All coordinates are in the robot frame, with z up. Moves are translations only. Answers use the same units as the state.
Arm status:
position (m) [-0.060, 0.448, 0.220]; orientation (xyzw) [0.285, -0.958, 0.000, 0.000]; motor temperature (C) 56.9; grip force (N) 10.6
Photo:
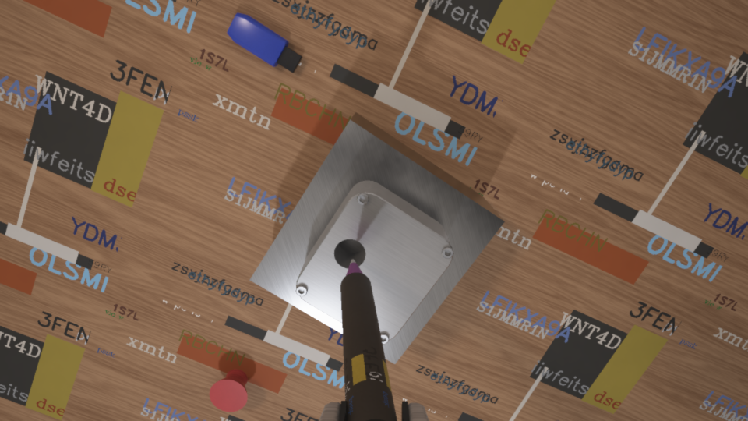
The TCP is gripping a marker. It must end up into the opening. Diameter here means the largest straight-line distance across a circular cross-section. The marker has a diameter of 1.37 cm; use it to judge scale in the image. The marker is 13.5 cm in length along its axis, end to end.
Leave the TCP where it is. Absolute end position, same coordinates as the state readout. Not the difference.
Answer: [-0.060, 0.448, 0.220]
